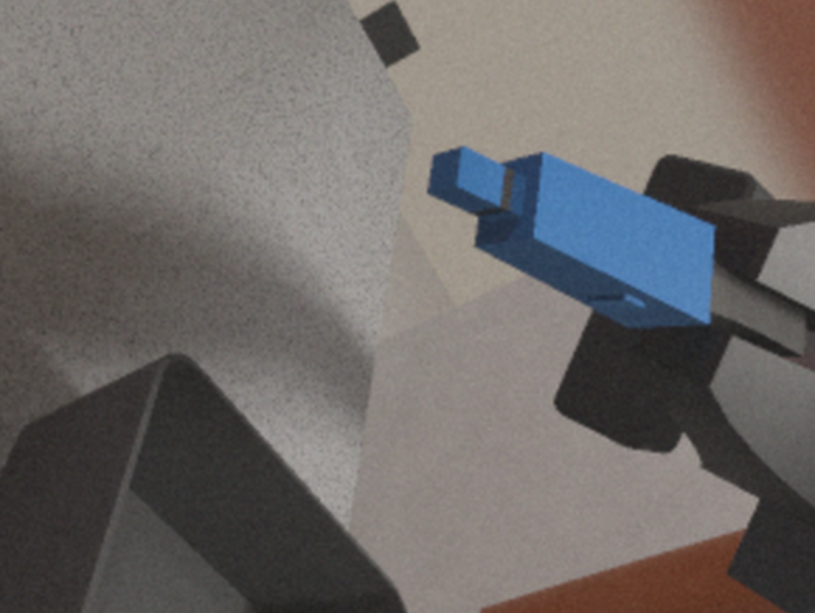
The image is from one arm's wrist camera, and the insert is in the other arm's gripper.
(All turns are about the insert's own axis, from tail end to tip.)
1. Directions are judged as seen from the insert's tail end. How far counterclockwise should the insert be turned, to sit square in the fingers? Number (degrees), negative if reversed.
22
